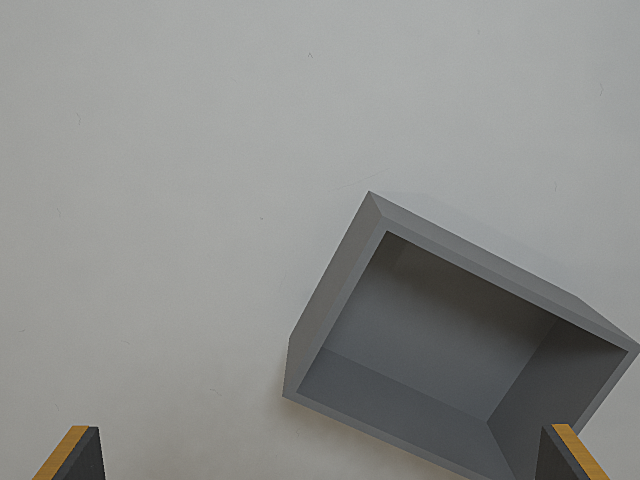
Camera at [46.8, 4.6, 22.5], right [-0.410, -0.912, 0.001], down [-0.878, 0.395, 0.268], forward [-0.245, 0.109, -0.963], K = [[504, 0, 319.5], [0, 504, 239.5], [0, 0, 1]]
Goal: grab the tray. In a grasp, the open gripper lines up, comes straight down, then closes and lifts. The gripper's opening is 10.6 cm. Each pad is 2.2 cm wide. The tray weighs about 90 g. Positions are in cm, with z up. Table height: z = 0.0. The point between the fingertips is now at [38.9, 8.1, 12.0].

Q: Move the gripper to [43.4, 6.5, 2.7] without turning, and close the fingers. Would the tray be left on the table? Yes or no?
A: Yes

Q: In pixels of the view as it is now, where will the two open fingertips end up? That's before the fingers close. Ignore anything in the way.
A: [177, 201] and [443, 200]

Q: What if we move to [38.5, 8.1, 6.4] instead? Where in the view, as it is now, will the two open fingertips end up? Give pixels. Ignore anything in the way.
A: [176, 364] and [475, 364]

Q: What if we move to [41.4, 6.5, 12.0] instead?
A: [110, 356] and [571, 355]

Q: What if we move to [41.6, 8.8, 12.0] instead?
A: [18, 386] and [471, 384]

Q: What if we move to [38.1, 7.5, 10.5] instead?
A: [160, 441] and [544, 440]
